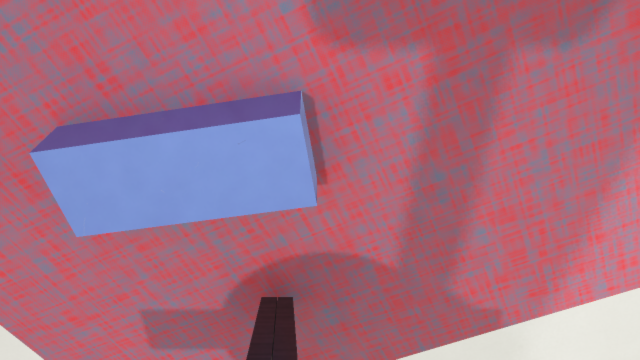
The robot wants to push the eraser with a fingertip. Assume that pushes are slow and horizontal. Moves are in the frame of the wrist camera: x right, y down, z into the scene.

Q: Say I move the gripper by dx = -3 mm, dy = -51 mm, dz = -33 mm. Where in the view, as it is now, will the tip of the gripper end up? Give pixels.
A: (251, 123)

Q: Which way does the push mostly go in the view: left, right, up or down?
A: up

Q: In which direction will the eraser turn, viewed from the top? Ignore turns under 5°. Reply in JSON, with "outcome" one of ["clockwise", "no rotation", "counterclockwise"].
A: {"outcome": "counterclockwise"}
